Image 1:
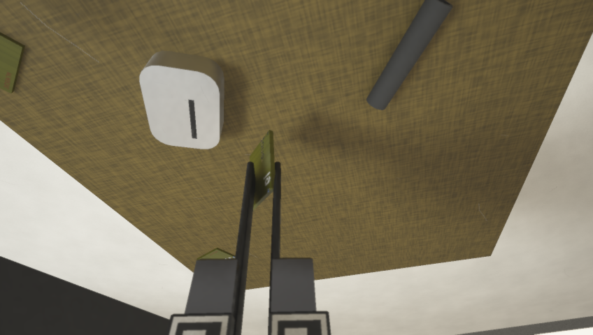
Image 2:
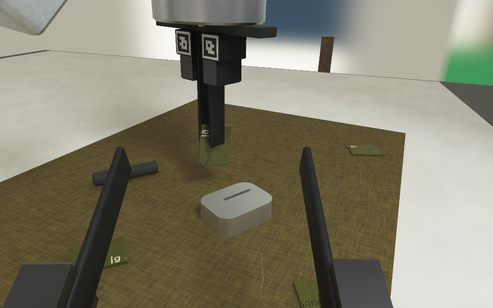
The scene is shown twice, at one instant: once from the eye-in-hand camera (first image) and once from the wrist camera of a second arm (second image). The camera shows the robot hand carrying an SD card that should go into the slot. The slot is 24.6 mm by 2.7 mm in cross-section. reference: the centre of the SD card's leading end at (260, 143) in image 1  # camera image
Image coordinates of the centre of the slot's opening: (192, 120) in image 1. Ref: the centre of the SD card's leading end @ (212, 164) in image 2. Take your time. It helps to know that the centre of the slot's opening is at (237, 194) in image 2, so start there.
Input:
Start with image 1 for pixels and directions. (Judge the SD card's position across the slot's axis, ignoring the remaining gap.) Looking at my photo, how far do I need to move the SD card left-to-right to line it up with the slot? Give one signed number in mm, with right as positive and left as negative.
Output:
-35 mm

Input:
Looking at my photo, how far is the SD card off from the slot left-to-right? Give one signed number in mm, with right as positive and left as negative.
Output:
+35 mm

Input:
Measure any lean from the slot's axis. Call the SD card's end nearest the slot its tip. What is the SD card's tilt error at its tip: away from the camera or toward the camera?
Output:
The tip is off by 10° toward the camera.

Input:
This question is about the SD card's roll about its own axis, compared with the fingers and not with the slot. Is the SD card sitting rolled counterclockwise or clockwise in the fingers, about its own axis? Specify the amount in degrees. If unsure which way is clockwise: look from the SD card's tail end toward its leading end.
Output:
clockwise, 29 degrees

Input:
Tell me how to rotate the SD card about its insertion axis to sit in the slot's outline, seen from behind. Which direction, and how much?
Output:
Counterclockwise, 19 degrees

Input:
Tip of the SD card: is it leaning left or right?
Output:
Left.

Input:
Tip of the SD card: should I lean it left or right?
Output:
Right.
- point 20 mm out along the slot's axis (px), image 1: (183, 146)
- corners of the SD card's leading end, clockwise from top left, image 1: (269, 129), (273, 130), (253, 156), (249, 155)
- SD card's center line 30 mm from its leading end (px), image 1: (261, 196)
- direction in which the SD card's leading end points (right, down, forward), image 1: [-0.08, -0.84, 0.53]
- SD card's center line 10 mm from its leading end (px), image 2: (213, 152)
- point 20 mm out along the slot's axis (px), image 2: (238, 170)
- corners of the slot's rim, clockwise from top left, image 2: (222, 199), (249, 188), (251, 190), (225, 200)
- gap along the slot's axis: 10 mm
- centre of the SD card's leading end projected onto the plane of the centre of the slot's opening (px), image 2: (212, 175)
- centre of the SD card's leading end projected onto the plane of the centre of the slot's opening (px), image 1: (261, 132)
